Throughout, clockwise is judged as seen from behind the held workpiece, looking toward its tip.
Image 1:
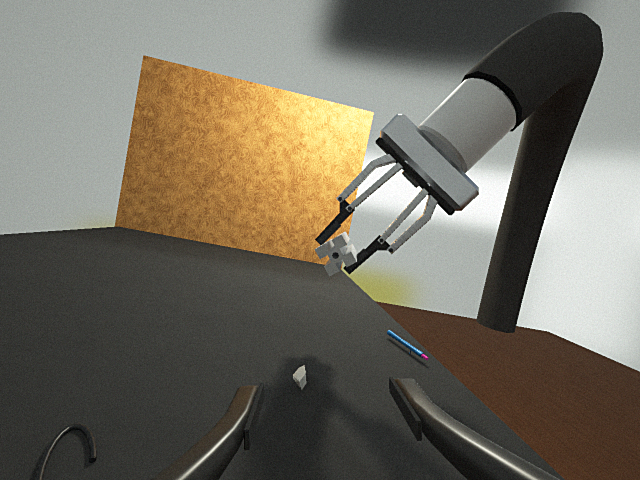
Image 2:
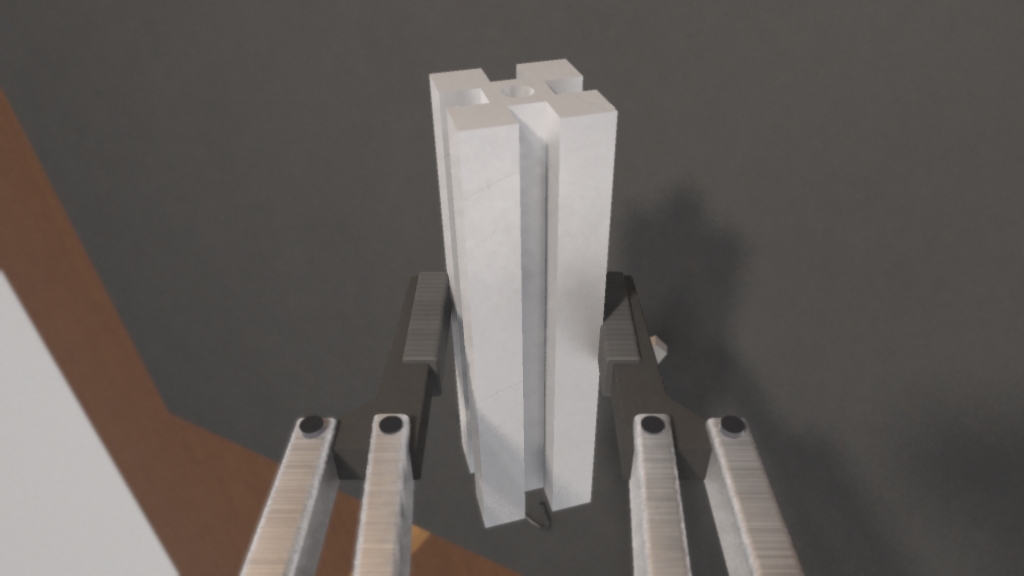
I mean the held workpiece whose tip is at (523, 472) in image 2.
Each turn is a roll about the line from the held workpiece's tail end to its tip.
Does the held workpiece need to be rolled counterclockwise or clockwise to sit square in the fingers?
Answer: Clockwise
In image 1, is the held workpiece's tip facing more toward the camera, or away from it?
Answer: Toward
